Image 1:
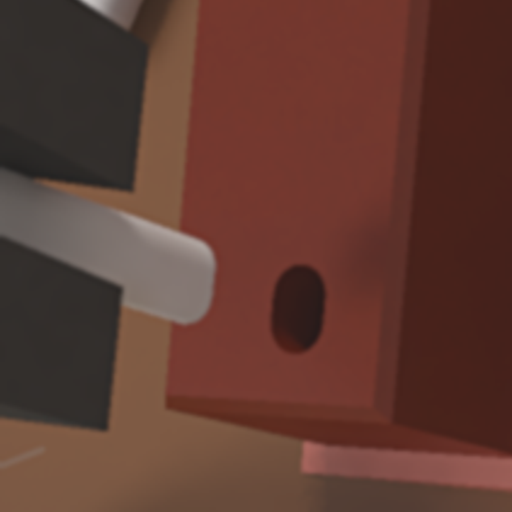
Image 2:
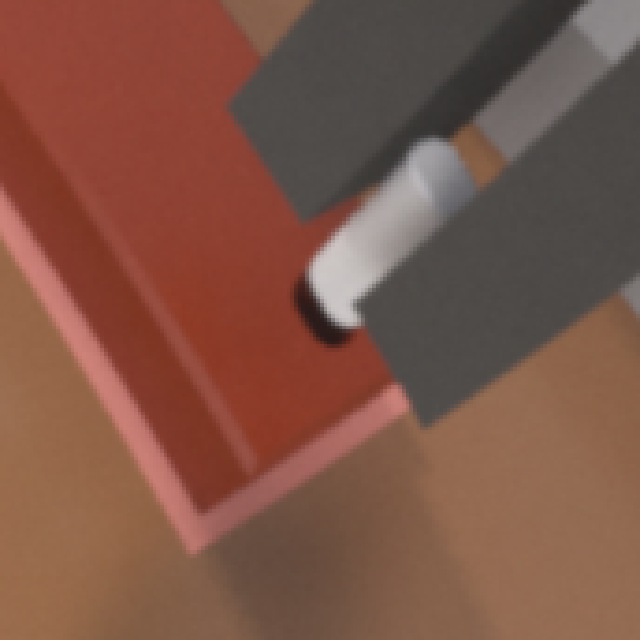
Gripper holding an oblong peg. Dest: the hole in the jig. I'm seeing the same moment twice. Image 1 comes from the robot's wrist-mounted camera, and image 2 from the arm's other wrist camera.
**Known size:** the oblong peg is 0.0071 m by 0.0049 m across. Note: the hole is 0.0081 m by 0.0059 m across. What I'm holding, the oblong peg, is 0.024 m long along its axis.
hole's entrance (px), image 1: (298, 309)
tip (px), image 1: (191, 282)
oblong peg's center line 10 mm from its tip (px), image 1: (94, 249)
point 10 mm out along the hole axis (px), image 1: (206, 280)
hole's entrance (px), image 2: (326, 307)
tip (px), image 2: (340, 289)
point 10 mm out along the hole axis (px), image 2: (359, 273)
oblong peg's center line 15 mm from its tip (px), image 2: (402, 225)
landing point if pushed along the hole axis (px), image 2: (310, 320)
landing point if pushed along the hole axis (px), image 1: (278, 309)

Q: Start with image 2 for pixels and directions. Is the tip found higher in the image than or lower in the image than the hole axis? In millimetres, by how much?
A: 1.0 mm lower

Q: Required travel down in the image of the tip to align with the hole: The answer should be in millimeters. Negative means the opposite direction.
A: -1.0

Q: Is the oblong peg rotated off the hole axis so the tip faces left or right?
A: left
